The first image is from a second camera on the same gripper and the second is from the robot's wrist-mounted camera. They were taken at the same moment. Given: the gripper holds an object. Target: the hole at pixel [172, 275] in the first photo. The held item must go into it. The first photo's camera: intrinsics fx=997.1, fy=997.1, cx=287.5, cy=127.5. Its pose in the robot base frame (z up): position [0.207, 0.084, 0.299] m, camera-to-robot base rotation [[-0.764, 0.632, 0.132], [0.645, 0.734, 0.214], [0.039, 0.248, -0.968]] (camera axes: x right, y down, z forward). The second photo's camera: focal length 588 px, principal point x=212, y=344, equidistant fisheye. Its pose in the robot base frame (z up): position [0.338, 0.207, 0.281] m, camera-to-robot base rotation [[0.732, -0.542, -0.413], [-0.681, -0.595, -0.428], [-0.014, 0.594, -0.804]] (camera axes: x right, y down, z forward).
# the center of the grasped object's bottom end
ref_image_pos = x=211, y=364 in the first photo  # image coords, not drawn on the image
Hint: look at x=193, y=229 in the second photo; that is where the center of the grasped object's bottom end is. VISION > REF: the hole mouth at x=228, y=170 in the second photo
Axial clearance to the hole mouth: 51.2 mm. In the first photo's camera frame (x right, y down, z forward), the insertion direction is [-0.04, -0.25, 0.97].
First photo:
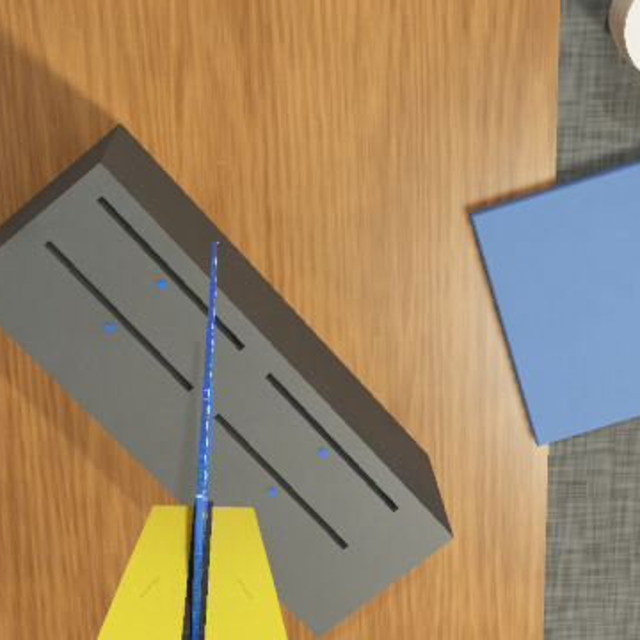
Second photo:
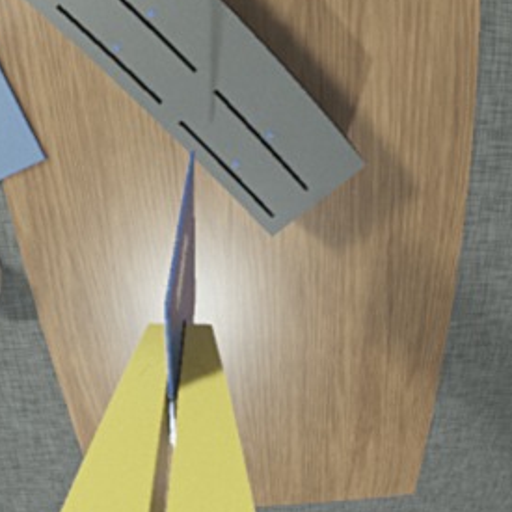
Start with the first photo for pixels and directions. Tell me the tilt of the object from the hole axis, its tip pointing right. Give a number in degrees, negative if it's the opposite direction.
-1
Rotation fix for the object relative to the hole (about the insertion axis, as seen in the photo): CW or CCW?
CCW
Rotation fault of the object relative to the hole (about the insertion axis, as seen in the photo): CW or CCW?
CW
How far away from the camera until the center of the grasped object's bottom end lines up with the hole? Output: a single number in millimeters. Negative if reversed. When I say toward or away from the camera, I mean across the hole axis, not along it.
+3.2
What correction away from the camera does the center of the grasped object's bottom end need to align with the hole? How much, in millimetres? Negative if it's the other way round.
+3.2
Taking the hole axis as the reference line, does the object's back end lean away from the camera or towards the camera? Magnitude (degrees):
1 degree towards
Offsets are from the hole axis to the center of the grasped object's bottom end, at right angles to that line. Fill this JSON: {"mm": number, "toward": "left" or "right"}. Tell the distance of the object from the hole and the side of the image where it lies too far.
{"mm": 11.4, "toward": "right"}
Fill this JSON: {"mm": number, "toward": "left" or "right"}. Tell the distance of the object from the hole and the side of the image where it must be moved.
{"mm": 11.4, "toward": "left"}
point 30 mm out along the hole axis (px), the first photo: x=163, y=326
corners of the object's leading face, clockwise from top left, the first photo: x=212, y=247, x=217, y=247, x=209, y=473, x=205, y=473
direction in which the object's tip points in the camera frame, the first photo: [-0.05, -0.24, 0.97]
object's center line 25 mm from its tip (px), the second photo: x=189, y=267
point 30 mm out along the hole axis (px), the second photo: x=229, y=198
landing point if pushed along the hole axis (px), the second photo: x=199, y=175
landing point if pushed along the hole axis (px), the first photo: x=218, y=269
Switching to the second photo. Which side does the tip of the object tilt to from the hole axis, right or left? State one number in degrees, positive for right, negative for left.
+1
